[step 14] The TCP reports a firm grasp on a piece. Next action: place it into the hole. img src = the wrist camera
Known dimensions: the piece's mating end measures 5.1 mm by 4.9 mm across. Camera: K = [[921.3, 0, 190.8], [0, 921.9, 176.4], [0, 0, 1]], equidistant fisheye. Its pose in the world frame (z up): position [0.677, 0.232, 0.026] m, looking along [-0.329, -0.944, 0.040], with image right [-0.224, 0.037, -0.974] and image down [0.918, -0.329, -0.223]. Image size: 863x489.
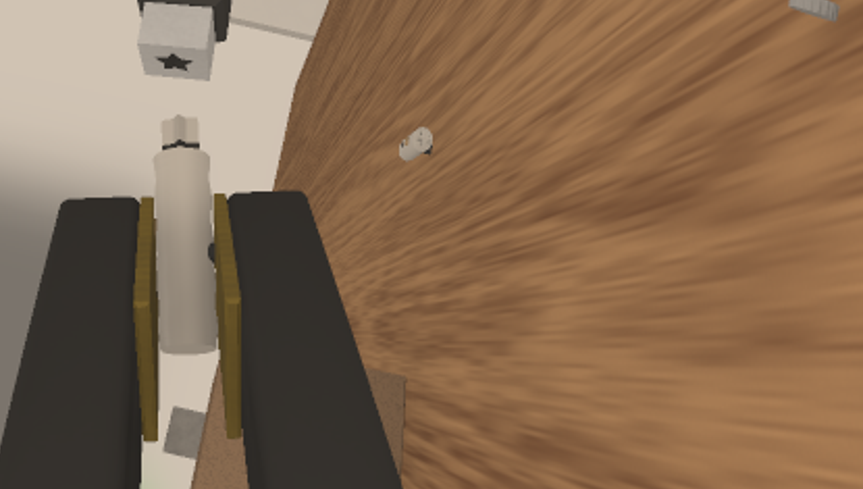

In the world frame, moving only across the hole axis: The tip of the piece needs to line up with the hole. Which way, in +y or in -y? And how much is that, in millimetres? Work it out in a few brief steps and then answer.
Move right ≈ -2.1 mm, along [-0.09, -0.04, -1.00]
Move away from the camera ≈ 0.8 mm, along [0.00, -1.00, 0.04]
y: -2.1 × -0.04 + 0.8 × -1.0 = -0.7 mm
Final answer: -y, 0.7 mm

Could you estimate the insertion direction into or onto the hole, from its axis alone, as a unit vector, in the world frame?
[-1.00, 0.00, 0.09]

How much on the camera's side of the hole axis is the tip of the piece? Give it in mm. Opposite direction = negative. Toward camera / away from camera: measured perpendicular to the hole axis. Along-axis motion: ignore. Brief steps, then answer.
Tip at [180, 121], hole at [174, 62]
Gap along the axis ≈ 9.4 mm
Pushed straight in, it lands at [189, 62]
Its miss has a component of 2.5 px toward the camera
Scale that way ≈ 3.05 px/mm
Offset = 2.5 / 3.05 = 0.8 mm
Final answer: 0.8

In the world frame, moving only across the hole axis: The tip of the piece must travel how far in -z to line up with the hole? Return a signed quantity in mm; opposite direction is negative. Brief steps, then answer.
Move right ≈ -2.1 mm, along [-0.09, -0.04, -1.00]
Move away from the camera ≈ 0.8 mm, along [0.00, -1.00, 0.04]
z: -2.1 × -1.0 + 0.8 × 0.04 = 2.1 mm
Final answer: -2.1

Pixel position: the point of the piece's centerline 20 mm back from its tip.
[185, 259]

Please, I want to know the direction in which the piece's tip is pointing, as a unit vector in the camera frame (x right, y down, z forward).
[-0.04, -0.94, 0.34]

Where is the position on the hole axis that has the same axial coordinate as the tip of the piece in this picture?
[164, 121]

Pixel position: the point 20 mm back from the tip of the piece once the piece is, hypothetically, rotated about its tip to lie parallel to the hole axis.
[159, 258]
